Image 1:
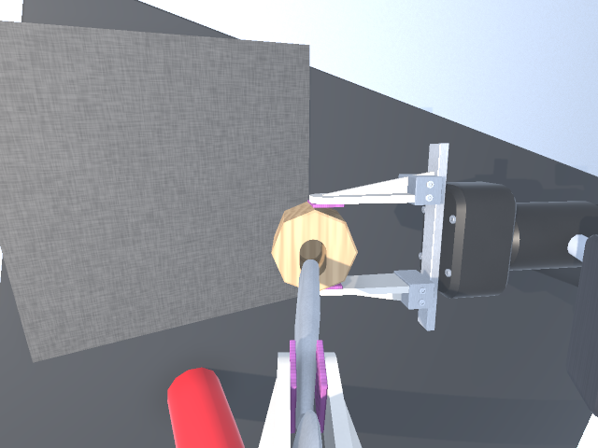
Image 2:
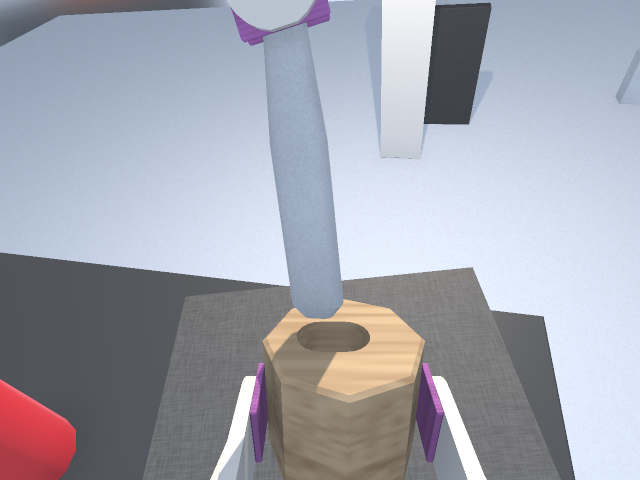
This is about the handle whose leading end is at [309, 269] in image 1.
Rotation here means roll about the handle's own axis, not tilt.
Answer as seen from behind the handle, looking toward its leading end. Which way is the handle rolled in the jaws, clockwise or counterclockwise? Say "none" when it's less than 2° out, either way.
Clockwise
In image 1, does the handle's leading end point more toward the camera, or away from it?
Away
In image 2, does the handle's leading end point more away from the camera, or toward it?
Away
